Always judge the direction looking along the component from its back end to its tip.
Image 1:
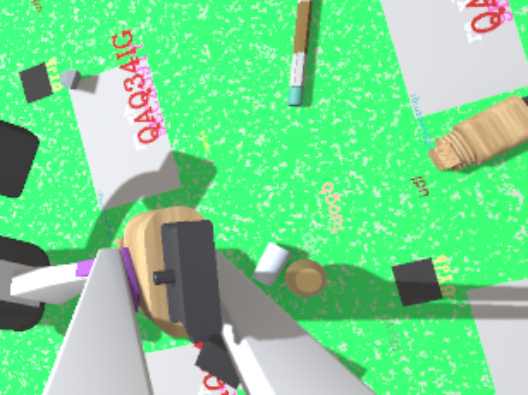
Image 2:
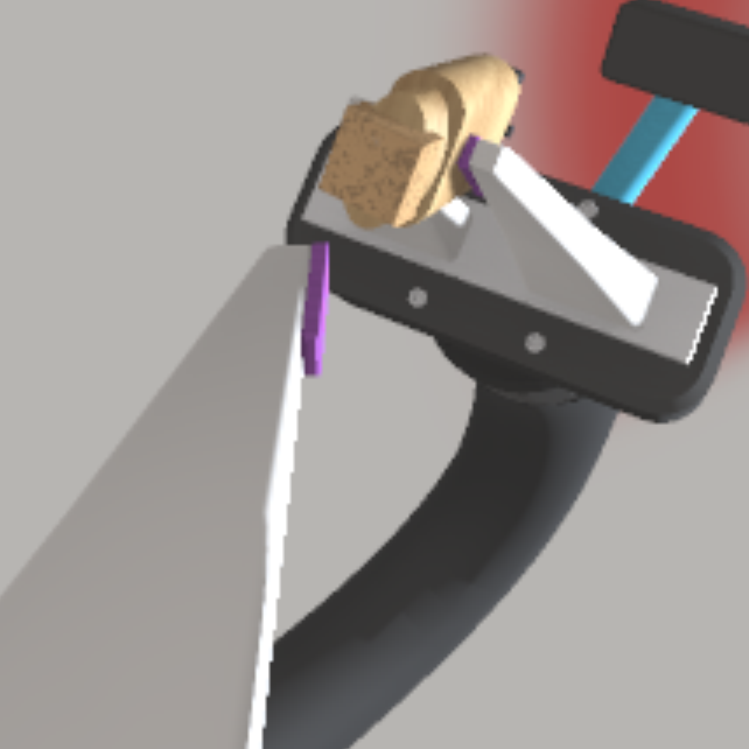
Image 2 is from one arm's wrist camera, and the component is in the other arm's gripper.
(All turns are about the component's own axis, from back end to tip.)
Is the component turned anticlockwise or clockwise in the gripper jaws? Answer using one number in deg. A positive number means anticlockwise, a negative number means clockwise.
6
